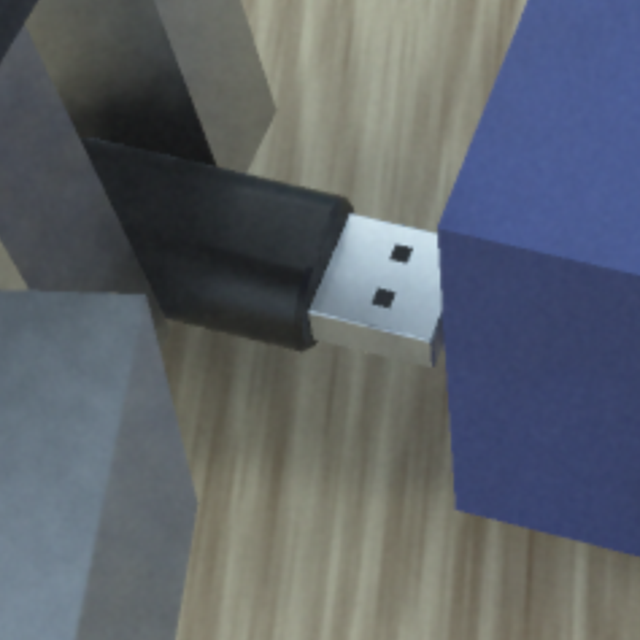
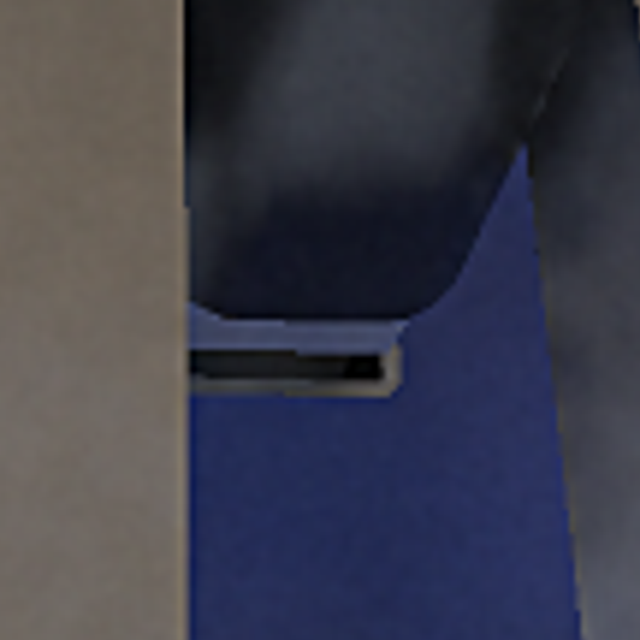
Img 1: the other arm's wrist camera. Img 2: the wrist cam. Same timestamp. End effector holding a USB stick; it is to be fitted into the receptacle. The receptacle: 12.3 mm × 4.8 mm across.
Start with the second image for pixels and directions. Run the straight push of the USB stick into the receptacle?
Yes. It's lined up and straight, so guide it straight in.
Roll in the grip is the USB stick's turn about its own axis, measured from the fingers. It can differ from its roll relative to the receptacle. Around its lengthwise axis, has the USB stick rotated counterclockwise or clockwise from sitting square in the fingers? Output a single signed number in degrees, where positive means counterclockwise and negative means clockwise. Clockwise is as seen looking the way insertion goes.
0
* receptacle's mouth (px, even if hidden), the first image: [495, 314]
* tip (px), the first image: [452, 304]
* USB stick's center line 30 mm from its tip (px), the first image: [149, 232]
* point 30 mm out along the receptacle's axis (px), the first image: [191, 242]
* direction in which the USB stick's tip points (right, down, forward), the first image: [0.96, 0.24, -0.11]
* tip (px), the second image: [281, 312]
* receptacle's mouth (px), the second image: [273, 338]
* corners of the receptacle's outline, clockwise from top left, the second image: [164, 295], [380, 301], [384, 383], [164, 376]
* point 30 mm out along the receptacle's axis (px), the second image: [343, 104]
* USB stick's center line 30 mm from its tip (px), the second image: [354, 62]
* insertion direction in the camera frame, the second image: [-0.03, 0.47, 0.88]
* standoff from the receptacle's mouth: 4.1 mm
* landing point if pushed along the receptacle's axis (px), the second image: [273, 338]
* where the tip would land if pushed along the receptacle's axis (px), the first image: [495, 314]
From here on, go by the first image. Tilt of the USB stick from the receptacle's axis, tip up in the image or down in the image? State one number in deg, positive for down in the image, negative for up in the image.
0
